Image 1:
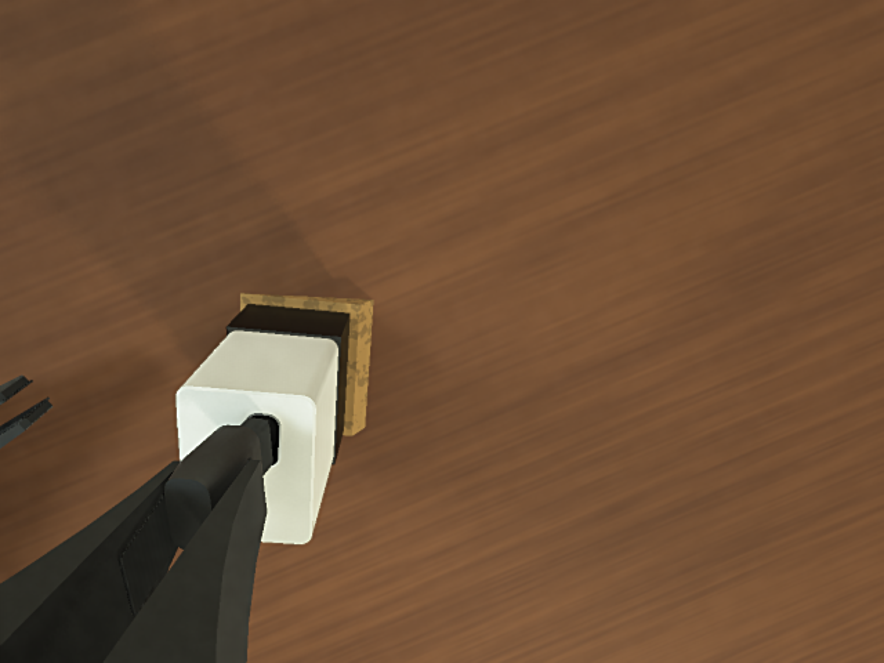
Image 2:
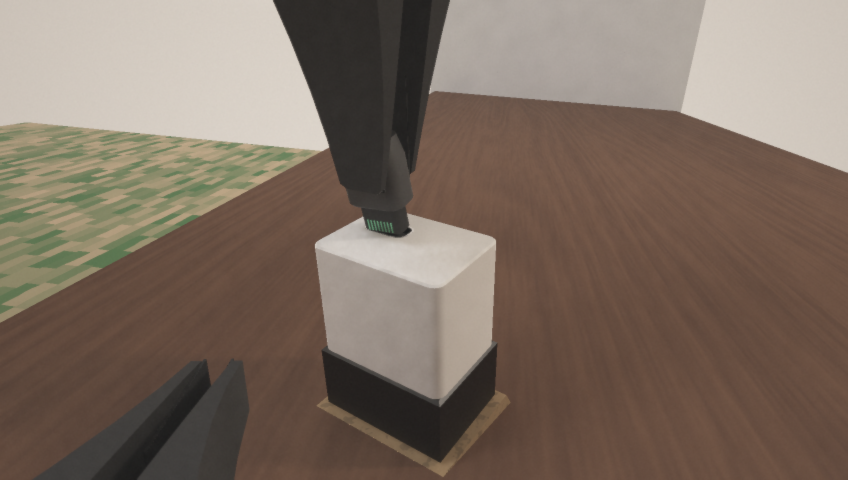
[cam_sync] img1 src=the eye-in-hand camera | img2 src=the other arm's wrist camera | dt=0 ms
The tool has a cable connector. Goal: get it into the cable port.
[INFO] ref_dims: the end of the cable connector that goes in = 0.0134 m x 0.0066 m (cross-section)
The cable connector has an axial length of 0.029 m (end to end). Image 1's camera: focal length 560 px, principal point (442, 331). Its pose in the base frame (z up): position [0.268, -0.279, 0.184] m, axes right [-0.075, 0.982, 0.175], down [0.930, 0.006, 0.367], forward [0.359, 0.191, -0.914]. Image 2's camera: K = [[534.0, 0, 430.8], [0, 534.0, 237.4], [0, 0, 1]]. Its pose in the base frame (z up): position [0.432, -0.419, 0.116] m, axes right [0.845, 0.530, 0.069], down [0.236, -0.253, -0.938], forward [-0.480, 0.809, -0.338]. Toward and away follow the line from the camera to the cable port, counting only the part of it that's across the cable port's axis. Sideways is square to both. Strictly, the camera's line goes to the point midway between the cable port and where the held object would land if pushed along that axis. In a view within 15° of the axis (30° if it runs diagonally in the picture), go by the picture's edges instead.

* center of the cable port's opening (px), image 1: (263, 441)
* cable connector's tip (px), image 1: (258, 443)
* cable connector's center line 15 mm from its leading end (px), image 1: (227, 476)
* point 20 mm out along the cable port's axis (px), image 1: (237, 493)
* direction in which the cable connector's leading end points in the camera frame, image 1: [0.14, -0.29, 0.95]
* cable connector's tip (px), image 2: (387, 226)
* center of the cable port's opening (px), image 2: (389, 228)
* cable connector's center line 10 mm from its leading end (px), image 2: (380, 197)
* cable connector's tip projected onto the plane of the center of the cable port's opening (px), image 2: (387, 229)
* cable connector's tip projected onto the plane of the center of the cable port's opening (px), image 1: (259, 441)
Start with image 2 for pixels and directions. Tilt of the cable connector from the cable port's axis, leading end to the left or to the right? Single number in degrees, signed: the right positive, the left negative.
9
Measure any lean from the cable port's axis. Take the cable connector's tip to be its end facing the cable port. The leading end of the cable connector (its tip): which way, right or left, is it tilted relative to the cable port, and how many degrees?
Right, 9°
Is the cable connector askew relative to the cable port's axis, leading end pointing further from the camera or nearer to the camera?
further
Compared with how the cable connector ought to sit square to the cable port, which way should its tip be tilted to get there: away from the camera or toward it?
Toward it
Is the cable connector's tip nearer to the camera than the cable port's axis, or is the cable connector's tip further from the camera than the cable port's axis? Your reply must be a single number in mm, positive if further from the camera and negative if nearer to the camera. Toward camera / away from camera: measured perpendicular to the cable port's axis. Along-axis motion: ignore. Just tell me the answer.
-0.7
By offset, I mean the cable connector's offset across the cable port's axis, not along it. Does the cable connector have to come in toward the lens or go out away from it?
out
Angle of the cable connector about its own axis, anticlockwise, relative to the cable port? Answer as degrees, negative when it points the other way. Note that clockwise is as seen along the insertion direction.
6
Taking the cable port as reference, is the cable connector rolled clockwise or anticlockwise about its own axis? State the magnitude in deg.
anticlockwise, 6 degrees
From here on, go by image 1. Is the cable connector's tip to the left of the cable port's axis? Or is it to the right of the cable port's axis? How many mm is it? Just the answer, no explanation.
left, 0.7 mm
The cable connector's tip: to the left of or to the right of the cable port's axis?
left
